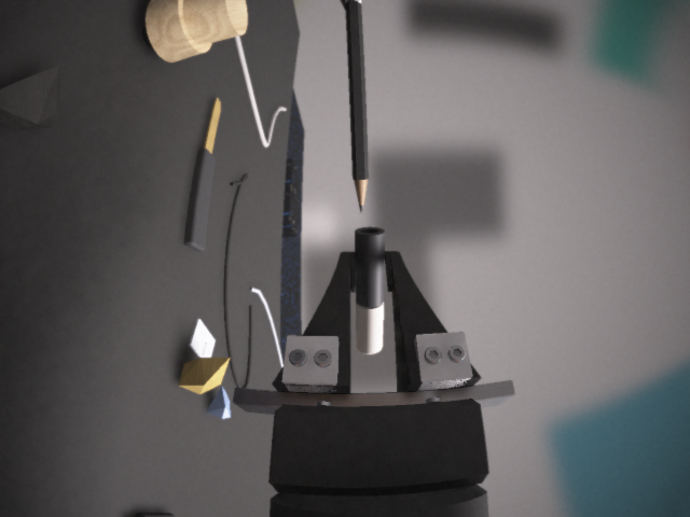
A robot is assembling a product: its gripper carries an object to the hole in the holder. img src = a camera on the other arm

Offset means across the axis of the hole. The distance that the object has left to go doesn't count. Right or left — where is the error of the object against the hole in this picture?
Left
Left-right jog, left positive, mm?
-3.7 mm
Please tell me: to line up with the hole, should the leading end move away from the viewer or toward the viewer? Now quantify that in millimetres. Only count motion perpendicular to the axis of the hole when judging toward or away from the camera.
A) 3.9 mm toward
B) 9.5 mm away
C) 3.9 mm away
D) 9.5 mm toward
A
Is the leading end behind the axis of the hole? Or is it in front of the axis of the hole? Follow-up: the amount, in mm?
Behind, 3.9 mm
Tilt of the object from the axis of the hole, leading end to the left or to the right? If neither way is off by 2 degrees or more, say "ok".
ok
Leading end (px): (361, 213)
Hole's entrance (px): (369, 230)
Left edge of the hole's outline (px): (360, 230)
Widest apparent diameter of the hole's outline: 19 px
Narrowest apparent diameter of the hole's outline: 5 px
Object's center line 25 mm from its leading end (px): (359, 159)
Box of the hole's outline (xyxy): [360, 228, 379, 232]
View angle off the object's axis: 77 degrees
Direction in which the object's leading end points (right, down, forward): [0.04, 0.93, 0.36]
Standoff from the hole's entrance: 7.4 mm
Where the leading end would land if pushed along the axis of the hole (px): (361, 228)
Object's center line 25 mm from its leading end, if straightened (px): (360, 159)
